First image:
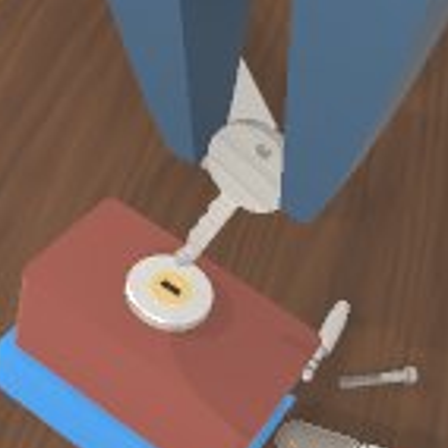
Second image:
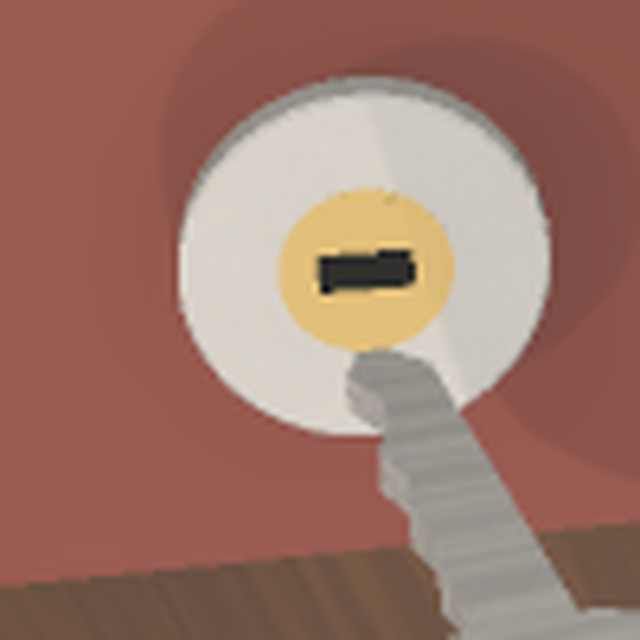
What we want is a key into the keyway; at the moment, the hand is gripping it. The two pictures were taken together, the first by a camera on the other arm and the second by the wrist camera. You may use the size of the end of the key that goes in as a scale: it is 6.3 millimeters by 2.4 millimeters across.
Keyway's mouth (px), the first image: (170, 287)
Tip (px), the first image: (179, 261)
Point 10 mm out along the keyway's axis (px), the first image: (178, 266)
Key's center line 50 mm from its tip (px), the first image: (263, 152)
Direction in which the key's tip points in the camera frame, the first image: [-0.31, 0.43, 0.85]
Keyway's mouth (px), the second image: (366, 270)
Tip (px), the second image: (372, 367)
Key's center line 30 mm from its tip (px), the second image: (507, 618)
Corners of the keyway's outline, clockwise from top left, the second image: (316, 256), (413, 247), (415, 285), (319, 294)
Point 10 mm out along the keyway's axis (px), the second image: (370, 336)
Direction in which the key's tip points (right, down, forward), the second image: [-0.33, -0.23, 0.92]
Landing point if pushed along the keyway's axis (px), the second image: (366, 281)
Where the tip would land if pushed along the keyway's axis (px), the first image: (169, 289)
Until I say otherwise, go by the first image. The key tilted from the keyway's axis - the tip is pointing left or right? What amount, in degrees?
Left, 11.3 degrees
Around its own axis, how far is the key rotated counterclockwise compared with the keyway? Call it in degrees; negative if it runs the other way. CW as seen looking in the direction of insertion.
-2.0
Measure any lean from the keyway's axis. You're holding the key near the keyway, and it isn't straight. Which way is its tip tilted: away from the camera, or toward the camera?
away
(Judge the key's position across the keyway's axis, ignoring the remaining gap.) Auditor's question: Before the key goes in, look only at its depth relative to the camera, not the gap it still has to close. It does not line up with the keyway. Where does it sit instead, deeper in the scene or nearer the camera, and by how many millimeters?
Nearer the camera, 0.8 mm
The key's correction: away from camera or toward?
Away from the camera.
